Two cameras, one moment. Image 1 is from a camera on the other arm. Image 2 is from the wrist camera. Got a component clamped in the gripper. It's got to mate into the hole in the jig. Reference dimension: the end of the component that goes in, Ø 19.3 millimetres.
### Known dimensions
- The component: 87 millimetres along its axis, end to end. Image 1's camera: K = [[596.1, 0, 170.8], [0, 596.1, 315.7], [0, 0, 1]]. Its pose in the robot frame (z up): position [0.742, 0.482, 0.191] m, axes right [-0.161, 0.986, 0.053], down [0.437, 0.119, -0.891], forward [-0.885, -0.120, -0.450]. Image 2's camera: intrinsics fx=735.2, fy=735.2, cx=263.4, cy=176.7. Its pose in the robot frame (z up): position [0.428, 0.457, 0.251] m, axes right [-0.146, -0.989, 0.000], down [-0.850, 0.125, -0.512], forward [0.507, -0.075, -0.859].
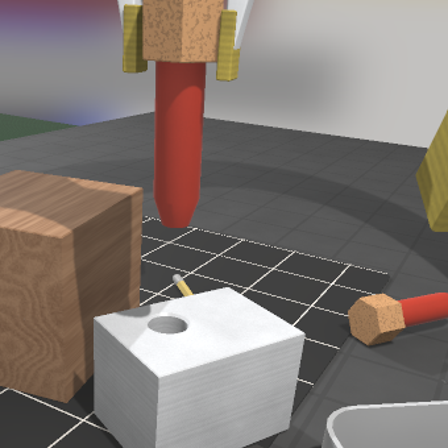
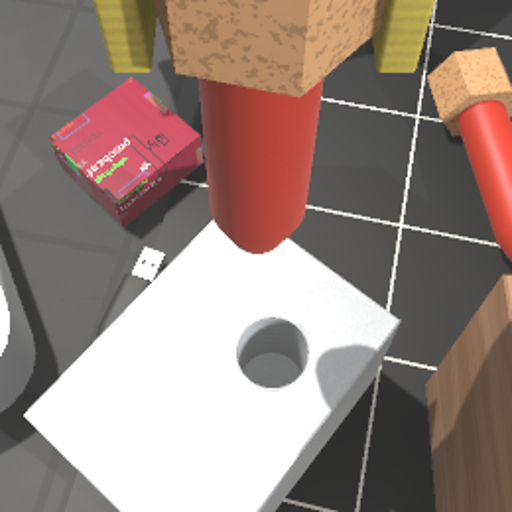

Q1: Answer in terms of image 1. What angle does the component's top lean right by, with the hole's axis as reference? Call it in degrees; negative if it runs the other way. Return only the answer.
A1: -1
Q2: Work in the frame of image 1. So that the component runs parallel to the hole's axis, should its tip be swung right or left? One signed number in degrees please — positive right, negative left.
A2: -1
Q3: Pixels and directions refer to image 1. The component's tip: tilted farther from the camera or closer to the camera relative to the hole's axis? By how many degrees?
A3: farther, 1 degree
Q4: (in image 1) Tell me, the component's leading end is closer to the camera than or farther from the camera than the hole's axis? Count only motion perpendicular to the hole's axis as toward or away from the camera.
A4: closer
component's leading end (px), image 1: [175, 223]
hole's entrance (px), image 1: [167, 322]
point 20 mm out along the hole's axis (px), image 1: [170, 285]
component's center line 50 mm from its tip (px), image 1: [179, 101]
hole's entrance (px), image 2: [272, 350]
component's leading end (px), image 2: [257, 229]
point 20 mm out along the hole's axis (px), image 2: [273, 325]
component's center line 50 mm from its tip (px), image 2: [261, 78]
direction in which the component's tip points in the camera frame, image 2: [-0.02, 0.53, 0.85]
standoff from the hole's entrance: 53.5 mm
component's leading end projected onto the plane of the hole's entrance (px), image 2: [258, 316]
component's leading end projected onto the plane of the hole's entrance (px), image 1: [169, 333]
